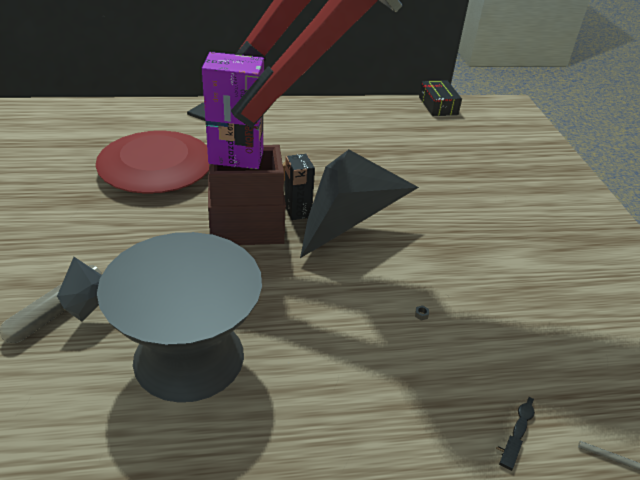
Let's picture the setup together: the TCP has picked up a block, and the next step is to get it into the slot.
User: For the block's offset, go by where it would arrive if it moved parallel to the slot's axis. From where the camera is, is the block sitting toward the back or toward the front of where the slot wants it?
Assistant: front

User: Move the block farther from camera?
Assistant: Yes

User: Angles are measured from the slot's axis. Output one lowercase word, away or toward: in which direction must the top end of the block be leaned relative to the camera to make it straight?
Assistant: away

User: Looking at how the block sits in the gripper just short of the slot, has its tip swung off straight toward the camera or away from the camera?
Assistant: Its tip has swung 4.1° away from the camera.

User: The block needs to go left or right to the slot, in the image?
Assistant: Right

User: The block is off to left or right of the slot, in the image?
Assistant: Left

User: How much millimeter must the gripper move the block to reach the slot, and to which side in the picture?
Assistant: 7.2 mm to the right

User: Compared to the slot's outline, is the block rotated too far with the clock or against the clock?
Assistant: with

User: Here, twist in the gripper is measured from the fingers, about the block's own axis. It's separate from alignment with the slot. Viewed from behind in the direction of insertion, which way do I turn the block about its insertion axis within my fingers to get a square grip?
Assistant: Anticlockwise
